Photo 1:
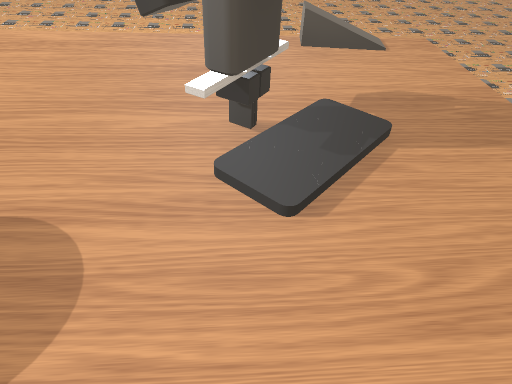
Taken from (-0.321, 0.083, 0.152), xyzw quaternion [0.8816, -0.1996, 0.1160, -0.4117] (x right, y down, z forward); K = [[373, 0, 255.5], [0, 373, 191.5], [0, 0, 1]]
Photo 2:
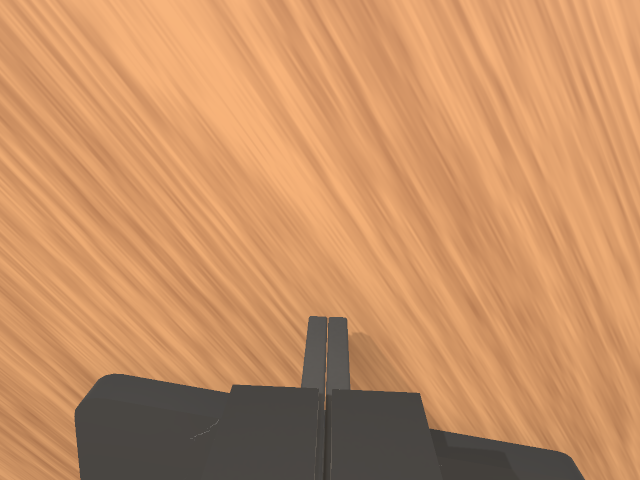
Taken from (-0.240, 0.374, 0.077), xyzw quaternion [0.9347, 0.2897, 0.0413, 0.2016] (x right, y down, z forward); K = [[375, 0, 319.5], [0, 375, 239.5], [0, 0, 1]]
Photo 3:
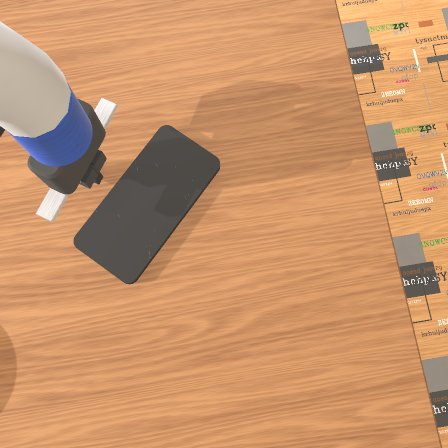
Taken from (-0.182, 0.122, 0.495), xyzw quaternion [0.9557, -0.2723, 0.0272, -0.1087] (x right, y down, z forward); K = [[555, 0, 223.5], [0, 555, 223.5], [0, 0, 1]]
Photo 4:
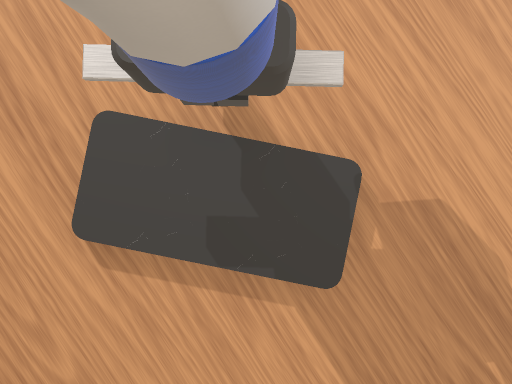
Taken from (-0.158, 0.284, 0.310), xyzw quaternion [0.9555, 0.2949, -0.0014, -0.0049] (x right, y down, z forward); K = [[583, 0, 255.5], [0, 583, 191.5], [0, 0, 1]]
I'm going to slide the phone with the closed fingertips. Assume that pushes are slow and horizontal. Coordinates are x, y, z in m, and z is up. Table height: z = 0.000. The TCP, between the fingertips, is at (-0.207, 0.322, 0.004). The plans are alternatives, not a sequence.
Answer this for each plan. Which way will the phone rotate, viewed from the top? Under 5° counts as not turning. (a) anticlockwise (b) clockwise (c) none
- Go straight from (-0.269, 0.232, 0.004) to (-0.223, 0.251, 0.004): c
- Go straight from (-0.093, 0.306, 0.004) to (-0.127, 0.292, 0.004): c
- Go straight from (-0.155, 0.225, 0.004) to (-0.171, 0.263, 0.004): c
